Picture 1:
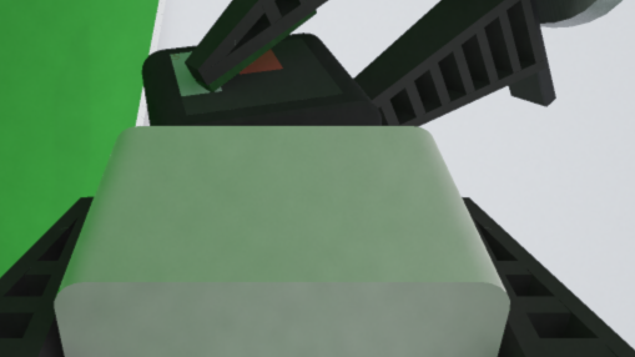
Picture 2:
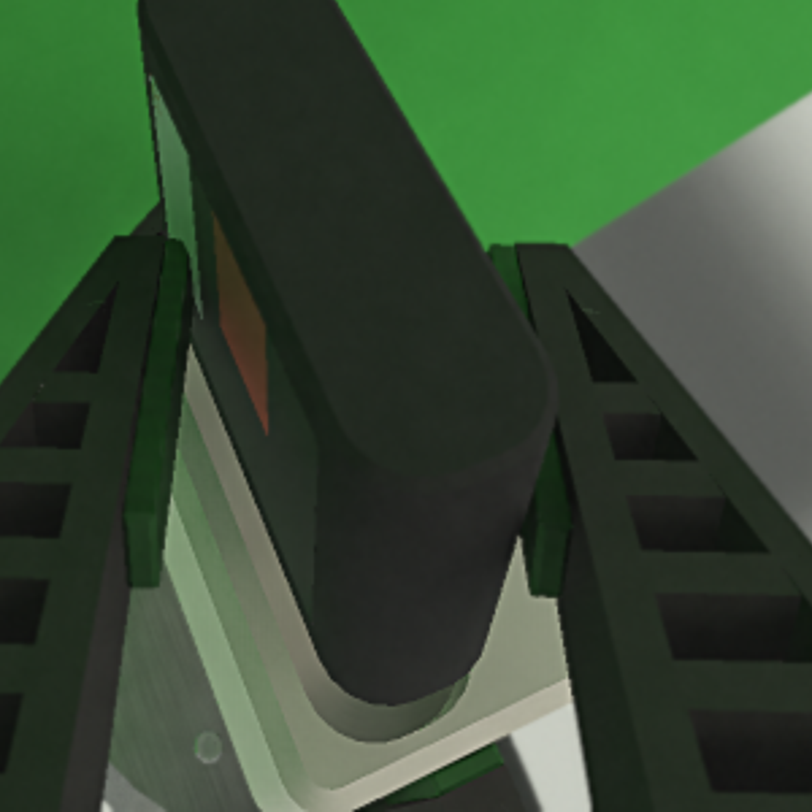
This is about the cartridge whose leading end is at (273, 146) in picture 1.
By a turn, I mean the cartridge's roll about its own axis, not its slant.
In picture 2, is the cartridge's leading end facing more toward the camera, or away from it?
Away
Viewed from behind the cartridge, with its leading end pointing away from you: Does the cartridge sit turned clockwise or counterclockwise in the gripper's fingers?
Counterclockwise
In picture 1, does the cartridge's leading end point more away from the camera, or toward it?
Toward
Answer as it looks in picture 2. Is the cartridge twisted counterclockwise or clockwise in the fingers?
Counterclockwise
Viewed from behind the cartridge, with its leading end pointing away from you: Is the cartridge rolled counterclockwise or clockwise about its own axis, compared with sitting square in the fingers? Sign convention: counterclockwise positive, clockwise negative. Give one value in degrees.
23
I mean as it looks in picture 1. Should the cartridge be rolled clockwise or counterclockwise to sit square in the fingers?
Counterclockwise
